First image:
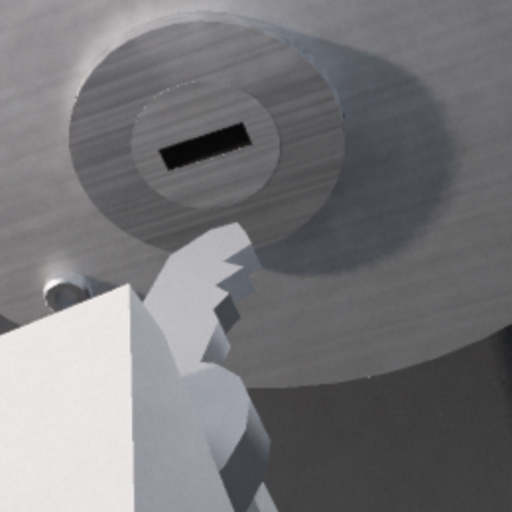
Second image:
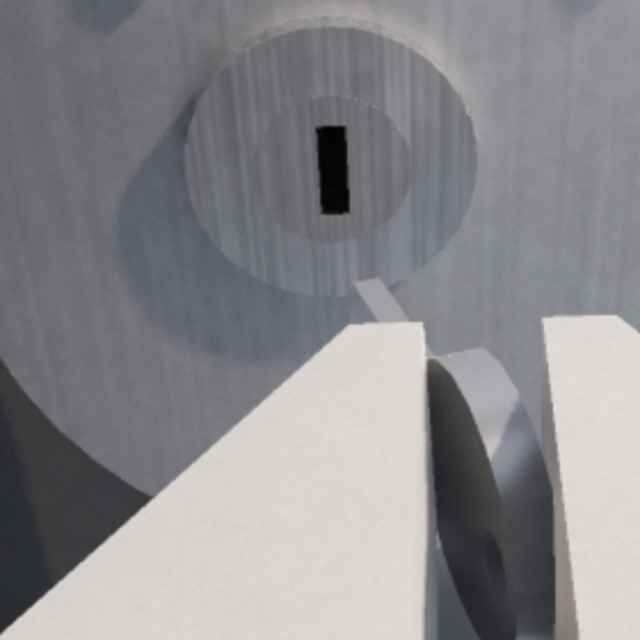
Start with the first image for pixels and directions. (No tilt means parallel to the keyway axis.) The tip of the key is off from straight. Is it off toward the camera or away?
away
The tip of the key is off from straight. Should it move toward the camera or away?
toward
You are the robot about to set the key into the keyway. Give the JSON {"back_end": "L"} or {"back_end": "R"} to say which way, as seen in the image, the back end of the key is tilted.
{"back_end": "L"}
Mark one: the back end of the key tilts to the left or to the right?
left
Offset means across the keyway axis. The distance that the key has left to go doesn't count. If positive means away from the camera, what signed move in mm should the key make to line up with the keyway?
+2.5 mm
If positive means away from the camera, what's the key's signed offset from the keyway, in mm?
-2.5 mm
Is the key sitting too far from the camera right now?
No
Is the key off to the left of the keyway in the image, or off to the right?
It's off to the right.
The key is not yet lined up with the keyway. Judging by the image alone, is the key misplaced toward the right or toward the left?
Toward the right
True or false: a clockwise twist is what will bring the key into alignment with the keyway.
True
